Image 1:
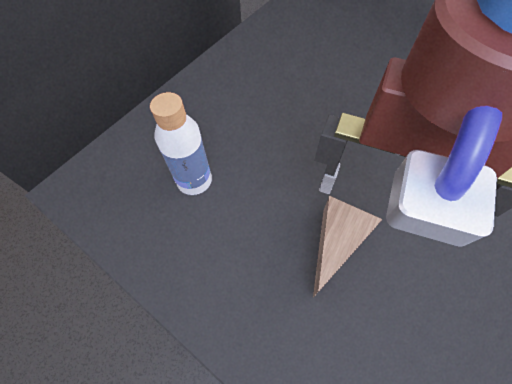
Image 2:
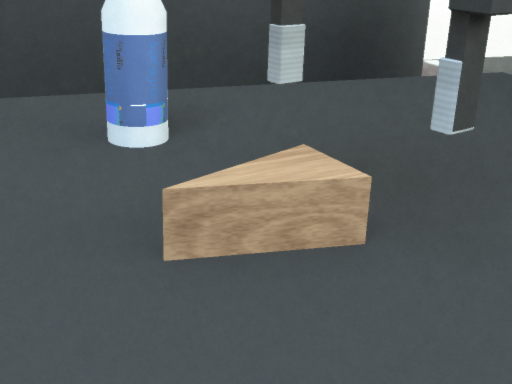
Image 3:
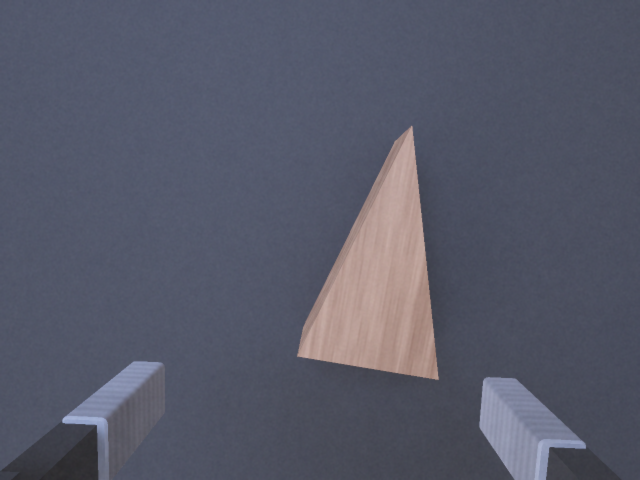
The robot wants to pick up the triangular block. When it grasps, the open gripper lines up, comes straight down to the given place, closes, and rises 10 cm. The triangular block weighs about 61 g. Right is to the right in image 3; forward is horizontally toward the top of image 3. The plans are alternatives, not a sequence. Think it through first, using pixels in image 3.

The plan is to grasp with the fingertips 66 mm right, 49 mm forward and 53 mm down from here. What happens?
Open fingertips: (365, 221) and (590, 229)
Their height above the table: 18 mm
Way in: a finger hits the triangular block at (364, 244).
Answer: A finger hits the triangular block on the way in.

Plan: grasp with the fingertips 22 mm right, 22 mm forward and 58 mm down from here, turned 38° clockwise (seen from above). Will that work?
Open fingertips: (291, 216) and (452, 348)
Their height above the table: 12 mm
Way in: clear.
The fingers overlap it by 24 mm from their tips.
Width at the pads: 49 mm
Once gripped, the pads press on it about 15° from head-on.
Weight: about 61 g
Center of mass: (375, 281), 8 mm horizontally from the middle of where it's gripped
The pads can hold that.
Answer: Yes
